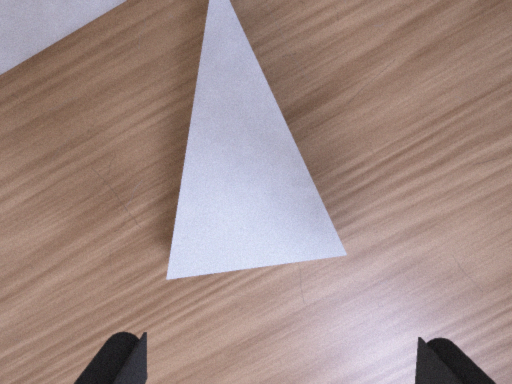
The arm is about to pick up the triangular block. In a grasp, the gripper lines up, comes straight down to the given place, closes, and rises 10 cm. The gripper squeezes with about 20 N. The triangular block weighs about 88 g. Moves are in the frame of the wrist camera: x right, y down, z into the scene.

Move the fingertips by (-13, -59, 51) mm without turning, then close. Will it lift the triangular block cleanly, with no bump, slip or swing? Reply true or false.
true

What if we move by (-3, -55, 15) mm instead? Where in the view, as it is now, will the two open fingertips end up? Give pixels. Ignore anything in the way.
(151, 173) and (389, 178)

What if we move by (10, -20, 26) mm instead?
(194, 272) and (413, 276)
